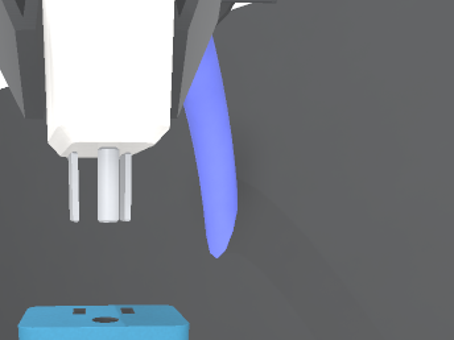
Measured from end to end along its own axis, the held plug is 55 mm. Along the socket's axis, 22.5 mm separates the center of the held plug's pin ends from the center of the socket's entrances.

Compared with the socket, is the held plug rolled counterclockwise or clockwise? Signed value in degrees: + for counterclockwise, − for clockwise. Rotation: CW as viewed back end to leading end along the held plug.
8
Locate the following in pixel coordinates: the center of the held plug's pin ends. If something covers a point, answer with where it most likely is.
x=103, y=221
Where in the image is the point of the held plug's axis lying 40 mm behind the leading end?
x=102, y=20
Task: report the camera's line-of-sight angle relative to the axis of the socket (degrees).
79°
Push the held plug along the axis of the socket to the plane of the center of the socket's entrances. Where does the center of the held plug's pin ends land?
x=104, y=315
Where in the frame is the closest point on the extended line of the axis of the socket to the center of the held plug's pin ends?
x=103, y=221
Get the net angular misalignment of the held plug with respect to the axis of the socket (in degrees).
0°
